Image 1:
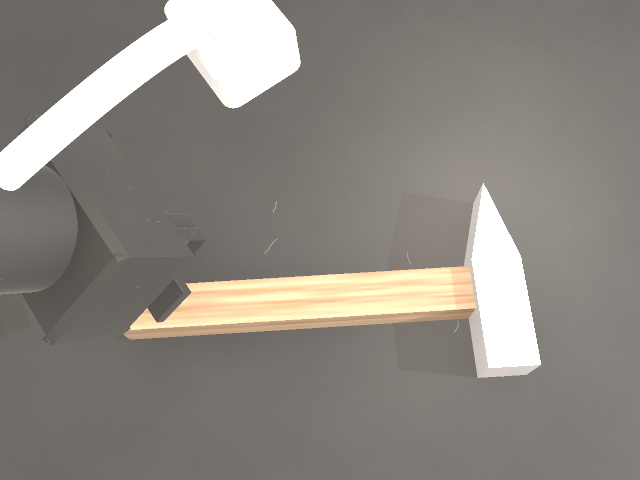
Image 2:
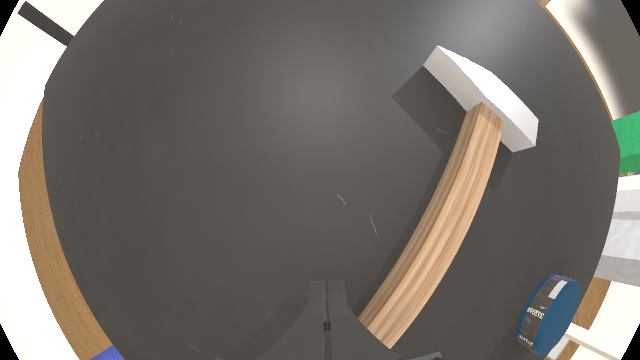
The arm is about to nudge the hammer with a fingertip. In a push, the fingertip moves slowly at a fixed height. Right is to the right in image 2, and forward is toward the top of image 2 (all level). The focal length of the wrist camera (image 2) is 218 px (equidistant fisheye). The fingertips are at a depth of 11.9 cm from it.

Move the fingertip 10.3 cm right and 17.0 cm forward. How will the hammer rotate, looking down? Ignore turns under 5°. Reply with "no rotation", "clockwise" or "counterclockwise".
clockwise

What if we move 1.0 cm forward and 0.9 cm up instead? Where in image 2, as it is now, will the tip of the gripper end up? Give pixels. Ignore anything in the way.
(326, 275)

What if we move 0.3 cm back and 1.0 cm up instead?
(326, 298)

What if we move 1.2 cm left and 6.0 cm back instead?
(307, 359)
